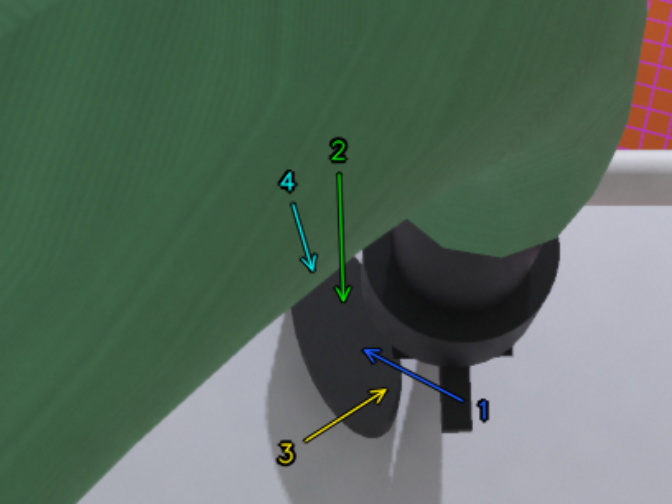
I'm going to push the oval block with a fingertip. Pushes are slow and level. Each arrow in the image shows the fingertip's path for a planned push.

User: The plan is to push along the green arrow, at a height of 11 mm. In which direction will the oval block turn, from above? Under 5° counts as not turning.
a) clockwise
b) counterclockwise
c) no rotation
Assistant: b
